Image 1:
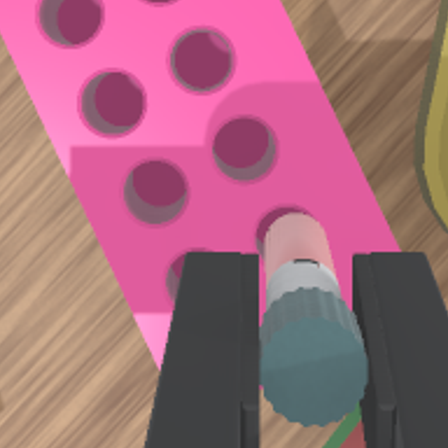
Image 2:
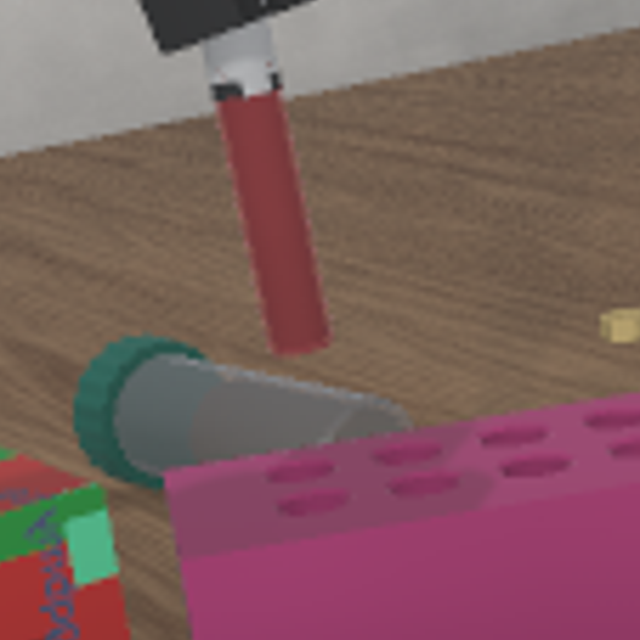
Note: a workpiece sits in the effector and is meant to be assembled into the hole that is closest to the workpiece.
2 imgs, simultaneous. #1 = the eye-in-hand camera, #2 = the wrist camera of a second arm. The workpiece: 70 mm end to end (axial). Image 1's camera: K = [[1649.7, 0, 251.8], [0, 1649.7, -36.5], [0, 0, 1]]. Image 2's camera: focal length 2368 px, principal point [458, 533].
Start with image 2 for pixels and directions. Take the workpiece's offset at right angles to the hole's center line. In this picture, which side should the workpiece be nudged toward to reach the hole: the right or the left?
It should be nudged toward the left.
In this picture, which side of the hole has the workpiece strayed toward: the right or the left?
It has strayed toward the right.
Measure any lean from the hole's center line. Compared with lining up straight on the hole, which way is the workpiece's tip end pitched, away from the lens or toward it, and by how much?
Toward the lens, 3°
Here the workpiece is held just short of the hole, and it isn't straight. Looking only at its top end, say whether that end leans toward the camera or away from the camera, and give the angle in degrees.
Away from the camera, 3°
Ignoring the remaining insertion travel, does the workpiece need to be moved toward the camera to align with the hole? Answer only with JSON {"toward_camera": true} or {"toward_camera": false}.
{"toward_camera": false}
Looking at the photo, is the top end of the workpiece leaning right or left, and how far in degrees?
Left, 3°
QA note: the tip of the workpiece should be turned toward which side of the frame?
Left
